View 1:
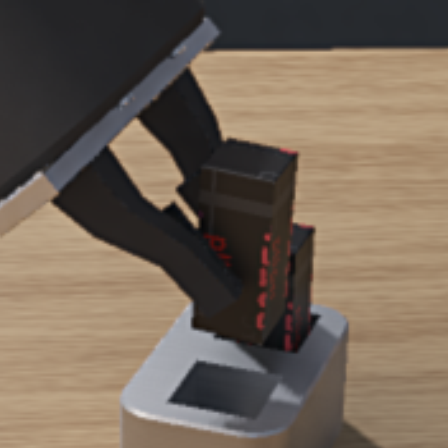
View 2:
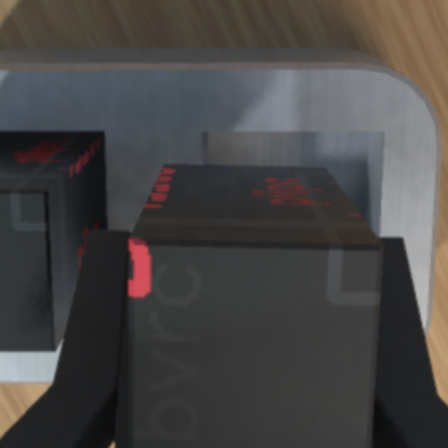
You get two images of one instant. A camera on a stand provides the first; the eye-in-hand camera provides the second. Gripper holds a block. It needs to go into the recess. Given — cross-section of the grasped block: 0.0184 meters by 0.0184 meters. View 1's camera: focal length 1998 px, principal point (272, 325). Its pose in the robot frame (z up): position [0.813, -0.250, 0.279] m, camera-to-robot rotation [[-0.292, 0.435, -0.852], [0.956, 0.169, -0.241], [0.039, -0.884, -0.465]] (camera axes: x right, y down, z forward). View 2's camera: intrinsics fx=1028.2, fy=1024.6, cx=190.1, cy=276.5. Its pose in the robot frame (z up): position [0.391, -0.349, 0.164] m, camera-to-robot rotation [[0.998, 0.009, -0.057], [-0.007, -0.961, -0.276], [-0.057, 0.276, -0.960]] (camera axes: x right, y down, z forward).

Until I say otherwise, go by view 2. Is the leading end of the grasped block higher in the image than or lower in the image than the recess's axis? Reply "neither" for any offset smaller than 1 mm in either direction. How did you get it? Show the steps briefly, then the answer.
Leading end at (242, 243), recess at (291, 219)
Gap along the axis ≈ 16.2 mm
Pushed straight in, it lands at (243, 213)
Its miss has a component of 5.5 px toward the top of the picture
Scale that way ≈ 7.41 px/mm
Offset = 5.5 / 7.41 = 0.7 mm
Answer: neither
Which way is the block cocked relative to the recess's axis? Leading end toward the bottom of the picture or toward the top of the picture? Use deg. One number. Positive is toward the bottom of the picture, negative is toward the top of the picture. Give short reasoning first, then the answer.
Leading end at (242, 243)
30 mm back along its center line: (247, 311)
If it were straight, that would be at (239, 326)
The difference has a component of 14.7 px toward the top of the picture
At about 10.73 px/mm, that's 14.7 / 10.73 = 1.4 mm
Its back end leans asin(1.4 / 30) = 3° that way, so its leading end points toward the bottom of the picture
Answer: +3
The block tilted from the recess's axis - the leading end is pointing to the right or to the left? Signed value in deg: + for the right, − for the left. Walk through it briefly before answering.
Leading end at (242, 243)
30 mm back along its center line: (247, 311)
If it were straight, that would be at (239, 326)
The difference has a component of 8.5 px to the right
At about 11.35 px/mm, that's 8.5 / 11.35 = 0.7 mm
Its back end leans asin(0.7 / 30) = 1° that way, so its leading end points to the left
Answer: -1
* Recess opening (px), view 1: (225, 389)
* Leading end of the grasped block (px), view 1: (238, 321)
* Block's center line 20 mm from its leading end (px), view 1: (243, 250)
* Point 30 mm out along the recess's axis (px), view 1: (228, 281)
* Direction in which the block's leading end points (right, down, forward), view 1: [-0.07, 0.86, 0.50]
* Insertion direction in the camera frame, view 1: [-0.04, 0.88, 0.47]
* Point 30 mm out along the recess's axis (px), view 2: (301, 284)
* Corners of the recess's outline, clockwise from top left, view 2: (202, 131), (384, 131), (376, 305), (202, 303)
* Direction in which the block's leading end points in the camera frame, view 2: [0.03, -0.23, 0.97]
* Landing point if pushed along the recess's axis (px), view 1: (236, 378)
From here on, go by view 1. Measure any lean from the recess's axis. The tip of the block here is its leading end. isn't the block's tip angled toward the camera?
no
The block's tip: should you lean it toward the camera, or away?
toward
